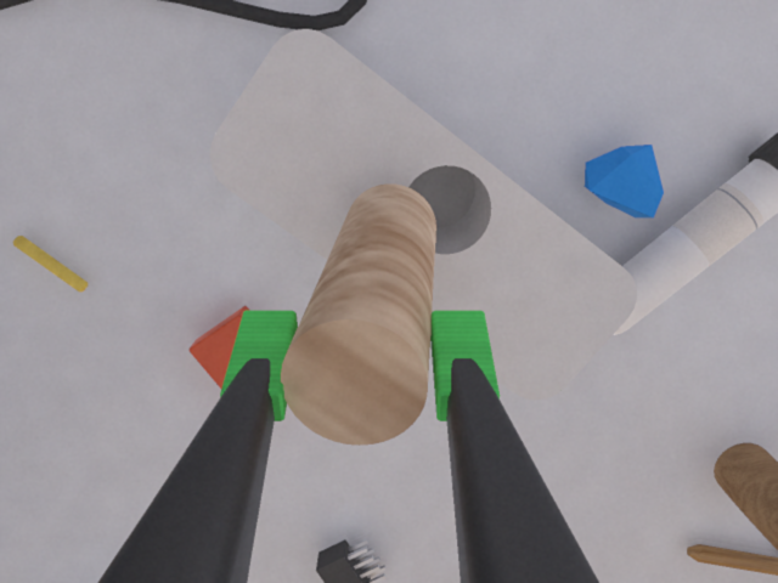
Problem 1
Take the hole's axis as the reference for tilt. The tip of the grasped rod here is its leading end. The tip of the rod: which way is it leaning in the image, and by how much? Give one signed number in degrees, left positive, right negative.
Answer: -5°

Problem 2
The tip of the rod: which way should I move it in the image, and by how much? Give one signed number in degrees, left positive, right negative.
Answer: 5°

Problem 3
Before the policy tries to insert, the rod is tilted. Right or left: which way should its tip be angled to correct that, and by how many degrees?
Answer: Left, 5 degrees

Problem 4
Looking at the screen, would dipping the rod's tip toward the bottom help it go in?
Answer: Yes

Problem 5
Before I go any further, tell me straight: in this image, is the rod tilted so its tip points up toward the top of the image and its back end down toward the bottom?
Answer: Yes

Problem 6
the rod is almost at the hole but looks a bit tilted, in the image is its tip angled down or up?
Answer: its tip is angled up.

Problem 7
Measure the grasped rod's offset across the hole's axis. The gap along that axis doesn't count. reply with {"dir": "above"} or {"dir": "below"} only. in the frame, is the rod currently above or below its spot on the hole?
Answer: {"dir": "below"}

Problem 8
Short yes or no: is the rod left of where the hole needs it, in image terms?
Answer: Yes

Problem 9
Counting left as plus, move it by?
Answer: -16 mm

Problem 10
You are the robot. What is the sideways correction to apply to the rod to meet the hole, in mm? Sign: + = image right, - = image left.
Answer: +16 mm
